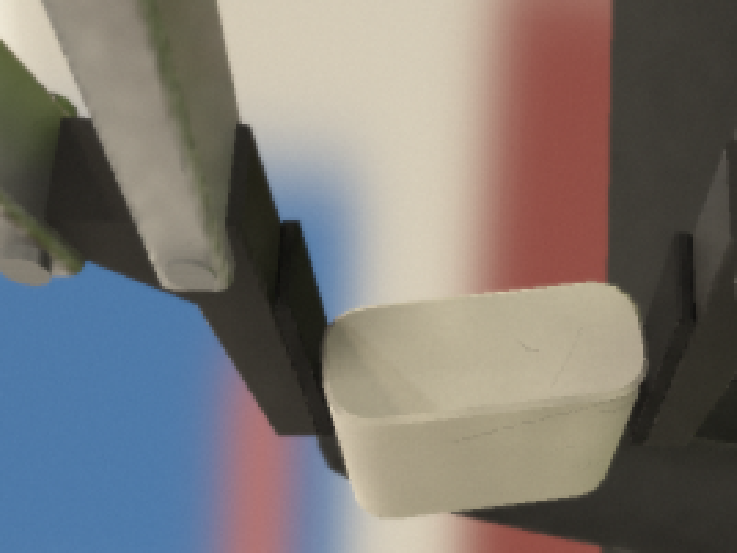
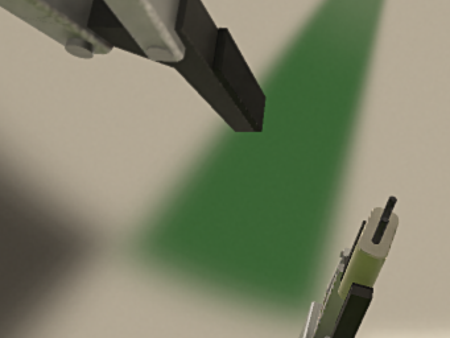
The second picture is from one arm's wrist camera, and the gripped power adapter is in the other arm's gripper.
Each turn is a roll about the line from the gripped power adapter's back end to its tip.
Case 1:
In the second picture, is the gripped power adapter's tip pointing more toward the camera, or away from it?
Toward

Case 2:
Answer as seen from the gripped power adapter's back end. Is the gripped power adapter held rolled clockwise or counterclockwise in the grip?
Counterclockwise

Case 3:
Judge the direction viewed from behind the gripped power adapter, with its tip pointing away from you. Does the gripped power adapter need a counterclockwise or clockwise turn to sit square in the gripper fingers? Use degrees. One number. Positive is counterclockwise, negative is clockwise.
-9

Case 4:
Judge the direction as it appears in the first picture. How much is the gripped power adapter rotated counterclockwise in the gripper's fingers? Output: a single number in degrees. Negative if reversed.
9

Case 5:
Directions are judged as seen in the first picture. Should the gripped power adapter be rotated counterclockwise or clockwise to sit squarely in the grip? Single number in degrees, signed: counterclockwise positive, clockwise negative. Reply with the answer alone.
-9
